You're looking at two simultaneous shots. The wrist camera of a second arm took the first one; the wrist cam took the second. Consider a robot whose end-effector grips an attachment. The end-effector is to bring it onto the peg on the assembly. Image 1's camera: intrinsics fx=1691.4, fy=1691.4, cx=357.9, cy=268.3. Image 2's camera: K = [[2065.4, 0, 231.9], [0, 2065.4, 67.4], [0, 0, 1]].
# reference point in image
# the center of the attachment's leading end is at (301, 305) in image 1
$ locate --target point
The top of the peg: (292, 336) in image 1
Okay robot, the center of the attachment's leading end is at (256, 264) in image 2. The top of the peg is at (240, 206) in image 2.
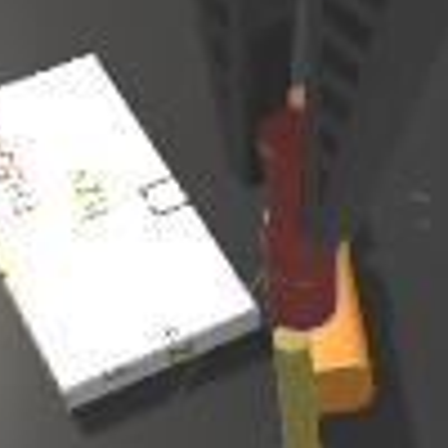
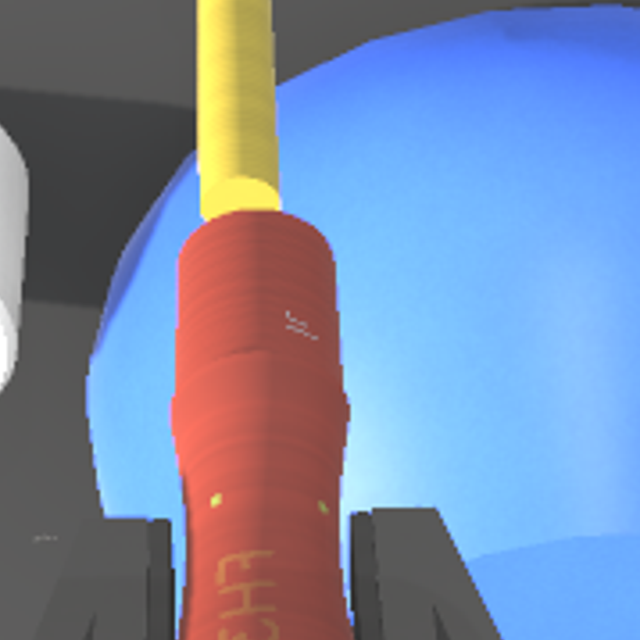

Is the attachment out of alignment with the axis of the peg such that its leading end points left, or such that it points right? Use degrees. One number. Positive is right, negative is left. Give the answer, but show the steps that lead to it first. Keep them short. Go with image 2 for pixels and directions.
Leading end at (256, 264)
20 mm back along its center line: (261, 511)
If it were straight, that would be at (266, 524)
The difference has a component of 3.6 px left
At about 17.8 px/mm, that's 3.6 / 17.8 = 0.2 mm
Its tail end leans asin(0.2 / 20) = 1° that way, so its leading end points right
Answer: 1

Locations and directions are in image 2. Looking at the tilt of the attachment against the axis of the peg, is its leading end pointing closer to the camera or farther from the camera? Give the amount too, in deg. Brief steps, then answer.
If it were straight, the attachment would be seen about 47° from end-on
It's seen about 44° from end-on
Its tail end leans 47 - 44 = 3° closer to the camera, so its leading end points farther from the camera
Answer: farther, 3°

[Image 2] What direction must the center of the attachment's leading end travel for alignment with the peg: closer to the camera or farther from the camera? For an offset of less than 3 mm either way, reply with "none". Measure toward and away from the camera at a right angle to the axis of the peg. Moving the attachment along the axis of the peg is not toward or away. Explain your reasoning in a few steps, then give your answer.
Image 2: leading end at (256, 264), peg at (240, 206)
Image 1: leading end at (301, 305), peg at (292, 336)
Let g be the gap along the axis, d the offset away from image 2's camera, and s the offset to the right in image 2
s ≈ 0.9 mm
In image 2 it looks 3.7 mm out along the axis: 0.71 g + 0.7 d = 3.7
In image 1 it looks 4.2 mm out along the axis: 0.61 g - 0.46 d - 0.65 s = 4.2
Solving: g = 6.7 mm, d = -1.5 mm
Answer: none

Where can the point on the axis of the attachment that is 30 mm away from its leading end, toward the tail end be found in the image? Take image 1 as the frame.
(298, 152)

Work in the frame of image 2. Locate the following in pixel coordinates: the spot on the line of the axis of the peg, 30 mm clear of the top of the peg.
(252, 590)

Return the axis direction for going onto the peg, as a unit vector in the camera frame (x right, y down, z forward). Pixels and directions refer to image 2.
[-0.02, -0.66, 0.75]

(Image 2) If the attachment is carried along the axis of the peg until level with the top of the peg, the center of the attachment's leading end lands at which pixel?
(253, 189)

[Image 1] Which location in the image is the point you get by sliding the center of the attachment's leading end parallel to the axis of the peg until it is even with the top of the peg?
(304, 334)
